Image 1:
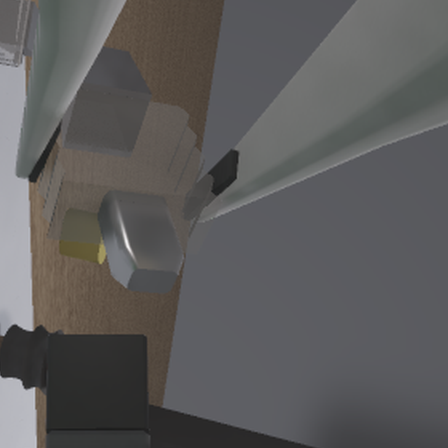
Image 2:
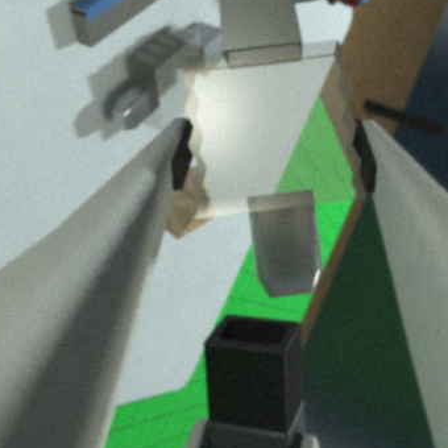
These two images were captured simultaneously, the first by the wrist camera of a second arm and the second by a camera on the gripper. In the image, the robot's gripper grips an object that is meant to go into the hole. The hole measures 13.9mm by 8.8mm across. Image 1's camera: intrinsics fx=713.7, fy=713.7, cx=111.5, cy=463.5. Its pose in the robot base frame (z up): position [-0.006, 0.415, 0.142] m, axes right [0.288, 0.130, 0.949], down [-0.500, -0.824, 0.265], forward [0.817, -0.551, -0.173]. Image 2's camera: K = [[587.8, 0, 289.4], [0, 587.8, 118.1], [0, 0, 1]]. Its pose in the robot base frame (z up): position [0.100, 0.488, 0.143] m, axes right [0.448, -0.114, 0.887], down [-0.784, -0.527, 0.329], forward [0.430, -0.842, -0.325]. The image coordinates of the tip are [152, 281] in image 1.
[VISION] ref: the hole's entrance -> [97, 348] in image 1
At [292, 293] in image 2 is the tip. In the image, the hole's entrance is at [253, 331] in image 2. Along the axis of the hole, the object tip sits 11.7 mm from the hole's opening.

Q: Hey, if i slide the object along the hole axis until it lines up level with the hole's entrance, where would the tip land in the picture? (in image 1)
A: [153, 338]
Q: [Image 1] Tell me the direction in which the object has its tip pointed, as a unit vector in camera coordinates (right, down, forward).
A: [0.18, 0.85, -0.50]
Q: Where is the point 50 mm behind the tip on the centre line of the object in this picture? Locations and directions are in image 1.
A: [106, 120]
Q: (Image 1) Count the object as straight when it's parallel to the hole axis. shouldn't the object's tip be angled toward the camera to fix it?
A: no
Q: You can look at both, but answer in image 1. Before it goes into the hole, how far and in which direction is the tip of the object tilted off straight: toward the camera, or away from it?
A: 15° toward the camera
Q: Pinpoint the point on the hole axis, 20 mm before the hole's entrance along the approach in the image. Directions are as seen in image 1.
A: [97, 254]
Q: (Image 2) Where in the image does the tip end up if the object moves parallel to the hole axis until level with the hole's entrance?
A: [294, 347]
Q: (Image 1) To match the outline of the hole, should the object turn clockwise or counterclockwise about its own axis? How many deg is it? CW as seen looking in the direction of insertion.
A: clockwise, 17 degrees
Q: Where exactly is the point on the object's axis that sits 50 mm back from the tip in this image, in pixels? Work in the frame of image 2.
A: [263, 53]
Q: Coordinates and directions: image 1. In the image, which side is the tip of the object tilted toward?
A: Right
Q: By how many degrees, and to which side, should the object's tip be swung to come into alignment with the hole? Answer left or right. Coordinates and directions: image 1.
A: 10 degrees, left
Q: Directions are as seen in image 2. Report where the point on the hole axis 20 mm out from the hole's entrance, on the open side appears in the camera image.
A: [248, 243]
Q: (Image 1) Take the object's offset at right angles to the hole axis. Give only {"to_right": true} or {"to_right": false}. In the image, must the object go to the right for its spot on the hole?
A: {"to_right": false}
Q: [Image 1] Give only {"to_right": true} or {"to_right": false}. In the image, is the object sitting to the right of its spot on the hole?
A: {"to_right": true}
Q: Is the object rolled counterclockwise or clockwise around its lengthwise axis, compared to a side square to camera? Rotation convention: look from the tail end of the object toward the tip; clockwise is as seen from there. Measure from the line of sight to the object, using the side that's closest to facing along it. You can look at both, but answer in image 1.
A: counterclockwise
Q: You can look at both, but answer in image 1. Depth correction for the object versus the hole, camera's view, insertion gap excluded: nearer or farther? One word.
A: farther
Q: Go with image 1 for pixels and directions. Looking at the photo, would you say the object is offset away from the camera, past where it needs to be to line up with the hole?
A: No
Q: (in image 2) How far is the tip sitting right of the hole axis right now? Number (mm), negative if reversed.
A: +8.4
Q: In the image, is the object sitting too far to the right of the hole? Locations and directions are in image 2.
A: Yes
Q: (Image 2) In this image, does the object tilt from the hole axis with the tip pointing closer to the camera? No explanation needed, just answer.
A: yes
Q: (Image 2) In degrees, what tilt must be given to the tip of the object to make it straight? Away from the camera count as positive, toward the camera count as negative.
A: +18°
